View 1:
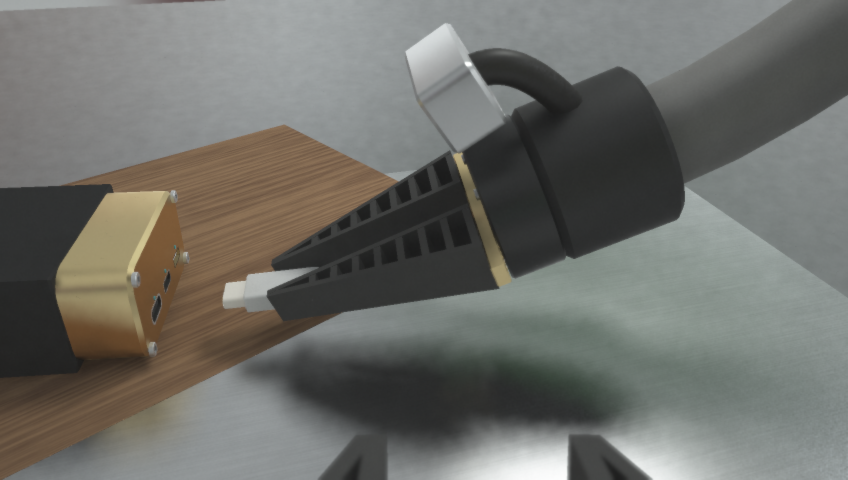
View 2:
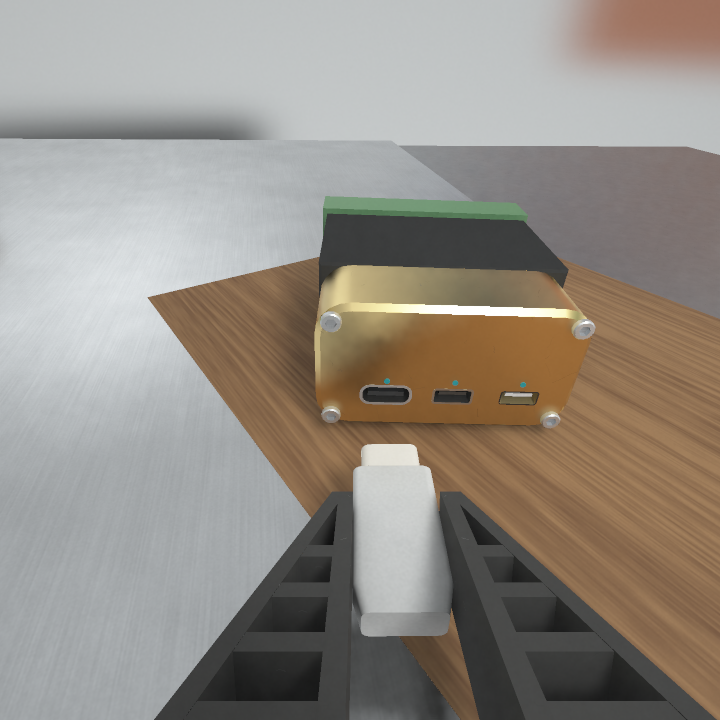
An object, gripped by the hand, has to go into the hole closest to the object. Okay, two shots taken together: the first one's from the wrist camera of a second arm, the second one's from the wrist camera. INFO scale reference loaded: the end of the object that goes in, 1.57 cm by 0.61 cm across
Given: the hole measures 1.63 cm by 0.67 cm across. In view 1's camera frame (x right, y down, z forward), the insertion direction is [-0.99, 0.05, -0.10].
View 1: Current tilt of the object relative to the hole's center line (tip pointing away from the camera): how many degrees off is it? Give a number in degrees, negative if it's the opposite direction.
+2
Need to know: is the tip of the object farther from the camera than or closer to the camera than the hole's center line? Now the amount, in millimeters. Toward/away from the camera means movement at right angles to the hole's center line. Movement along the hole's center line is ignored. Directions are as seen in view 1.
4.3 mm closer
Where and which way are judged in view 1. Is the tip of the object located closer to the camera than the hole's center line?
yes
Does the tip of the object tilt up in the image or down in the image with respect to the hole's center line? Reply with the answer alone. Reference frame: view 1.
down
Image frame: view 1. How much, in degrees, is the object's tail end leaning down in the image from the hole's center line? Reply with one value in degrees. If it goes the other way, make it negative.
-4
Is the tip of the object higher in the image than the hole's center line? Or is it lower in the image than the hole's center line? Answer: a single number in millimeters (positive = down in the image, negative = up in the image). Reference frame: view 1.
-4.3
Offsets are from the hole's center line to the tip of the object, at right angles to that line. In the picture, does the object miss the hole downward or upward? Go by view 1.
It misses upward in the picture.
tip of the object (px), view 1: (225, 295)
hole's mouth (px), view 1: (156, 308)
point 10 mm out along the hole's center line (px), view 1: (178, 307)
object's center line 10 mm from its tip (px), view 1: (246, 293)
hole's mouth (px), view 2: (385, 394)
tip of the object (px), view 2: (388, 451)
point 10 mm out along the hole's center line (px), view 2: (387, 414)
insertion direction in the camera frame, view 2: [0.00, -0.57, 0.82]
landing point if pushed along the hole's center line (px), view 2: (383, 381)
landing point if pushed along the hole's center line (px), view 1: (153, 299)
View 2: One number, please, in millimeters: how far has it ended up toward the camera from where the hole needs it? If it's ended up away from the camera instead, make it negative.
+6.1 mm
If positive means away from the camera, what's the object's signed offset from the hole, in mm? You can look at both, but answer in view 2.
-6.1 mm
